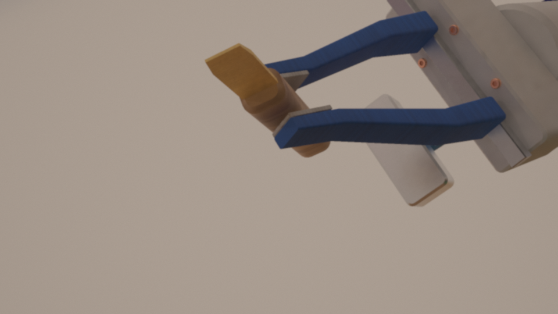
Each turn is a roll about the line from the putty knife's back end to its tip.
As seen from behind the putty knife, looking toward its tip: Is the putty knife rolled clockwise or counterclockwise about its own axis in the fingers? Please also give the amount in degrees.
10° counterclockwise
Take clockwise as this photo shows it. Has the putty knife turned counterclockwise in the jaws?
no
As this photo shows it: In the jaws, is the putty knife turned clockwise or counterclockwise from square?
clockwise
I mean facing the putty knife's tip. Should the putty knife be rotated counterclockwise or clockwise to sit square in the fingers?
counterclockwise
